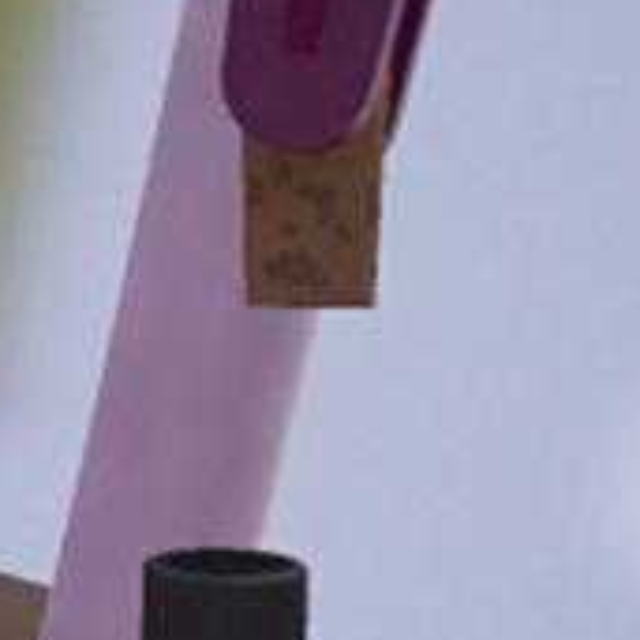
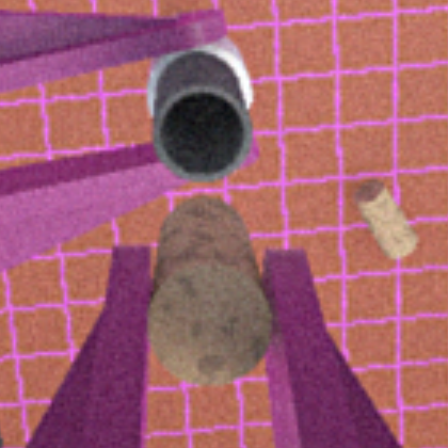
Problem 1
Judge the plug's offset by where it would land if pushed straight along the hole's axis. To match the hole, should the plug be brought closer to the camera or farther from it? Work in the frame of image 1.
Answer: Farther
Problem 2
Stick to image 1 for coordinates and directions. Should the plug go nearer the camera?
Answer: No
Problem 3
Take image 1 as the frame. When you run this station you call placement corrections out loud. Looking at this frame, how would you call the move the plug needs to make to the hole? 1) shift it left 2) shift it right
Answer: 1
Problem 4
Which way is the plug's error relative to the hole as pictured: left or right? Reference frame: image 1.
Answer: Right
